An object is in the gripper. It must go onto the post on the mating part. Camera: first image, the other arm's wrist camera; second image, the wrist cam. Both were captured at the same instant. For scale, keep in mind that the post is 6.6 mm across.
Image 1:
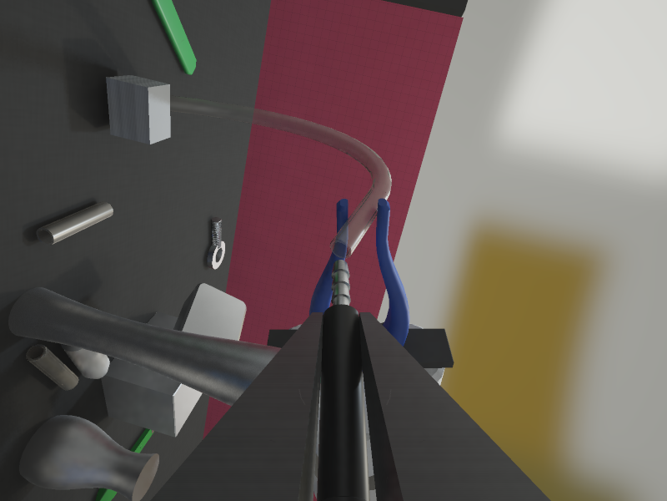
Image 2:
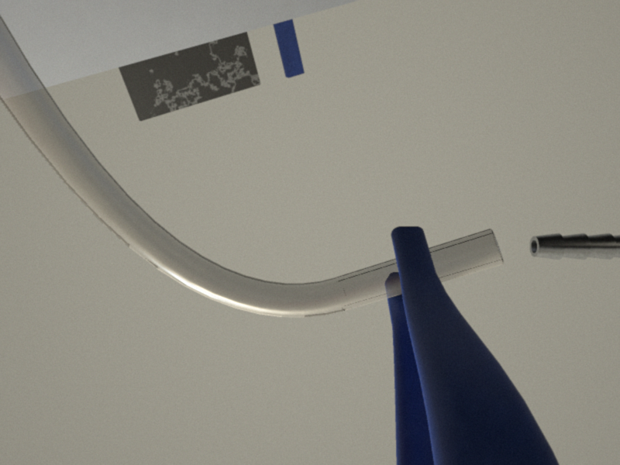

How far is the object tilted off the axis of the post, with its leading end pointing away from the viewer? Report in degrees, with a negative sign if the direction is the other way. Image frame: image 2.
-18
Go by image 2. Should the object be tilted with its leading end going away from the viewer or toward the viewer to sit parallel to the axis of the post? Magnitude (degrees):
away, 18°
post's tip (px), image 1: (340,265)
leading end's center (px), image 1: (340,249)
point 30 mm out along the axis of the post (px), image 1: (339,219)
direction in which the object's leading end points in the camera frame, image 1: [-0.42, 0.59, -0.69]
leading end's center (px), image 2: (497,246)
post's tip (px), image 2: (534,246)
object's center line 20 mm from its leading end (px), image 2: (419,269)
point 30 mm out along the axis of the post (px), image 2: (413,246)
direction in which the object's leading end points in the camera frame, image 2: [0.91, -0.32, -0.28]
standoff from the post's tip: 9.0 mm
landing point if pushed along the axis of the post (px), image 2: (533,246)
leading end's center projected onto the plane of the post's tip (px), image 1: (340,264)
